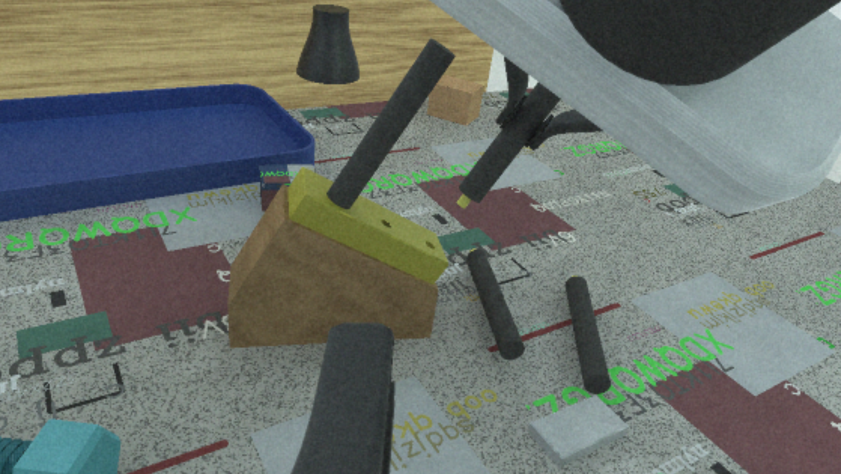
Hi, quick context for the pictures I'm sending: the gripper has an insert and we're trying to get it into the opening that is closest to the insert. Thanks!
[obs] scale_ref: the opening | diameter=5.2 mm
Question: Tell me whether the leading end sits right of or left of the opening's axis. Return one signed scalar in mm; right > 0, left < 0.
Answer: -0.1

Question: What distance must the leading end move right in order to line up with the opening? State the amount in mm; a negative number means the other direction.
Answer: 0.1

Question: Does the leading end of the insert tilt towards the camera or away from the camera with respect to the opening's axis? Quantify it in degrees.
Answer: 0°
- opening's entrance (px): (430, 245)
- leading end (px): (460, 205)
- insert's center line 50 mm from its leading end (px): (532, 112)
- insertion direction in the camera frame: [-0.57, 0.75, 0.33]
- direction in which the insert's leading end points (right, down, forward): [-0.57, 0.75, 0.33]
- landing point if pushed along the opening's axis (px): (430, 245)
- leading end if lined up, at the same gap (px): (461, 205)
